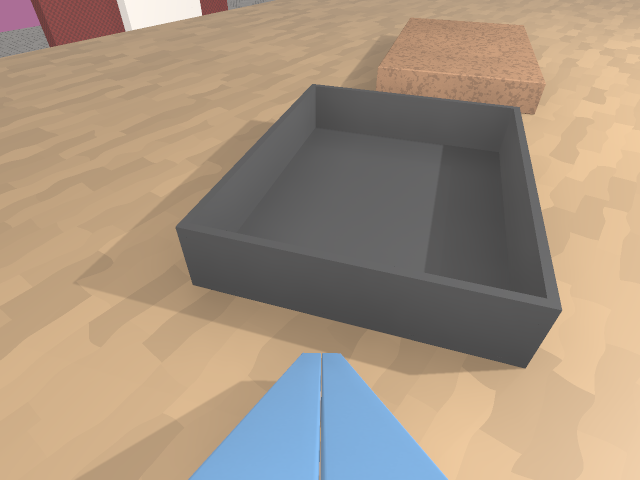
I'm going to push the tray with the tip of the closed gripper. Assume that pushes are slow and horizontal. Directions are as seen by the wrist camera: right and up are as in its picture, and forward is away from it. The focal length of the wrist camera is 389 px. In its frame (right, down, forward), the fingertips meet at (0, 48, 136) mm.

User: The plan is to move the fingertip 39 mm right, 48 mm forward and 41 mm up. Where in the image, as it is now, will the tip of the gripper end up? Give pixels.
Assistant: (403, 255)

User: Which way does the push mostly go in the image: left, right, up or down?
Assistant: up

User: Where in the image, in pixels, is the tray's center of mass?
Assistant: (383, 191)

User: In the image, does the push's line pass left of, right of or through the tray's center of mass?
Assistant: Right of it

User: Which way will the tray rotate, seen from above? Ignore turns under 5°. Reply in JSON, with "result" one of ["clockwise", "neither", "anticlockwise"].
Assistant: {"result": "anticlockwise"}

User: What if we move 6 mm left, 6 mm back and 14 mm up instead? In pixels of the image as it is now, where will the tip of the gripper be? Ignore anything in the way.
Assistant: (304, 342)

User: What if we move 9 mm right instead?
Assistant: (347, 376)

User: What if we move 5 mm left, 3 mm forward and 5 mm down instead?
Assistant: (307, 387)
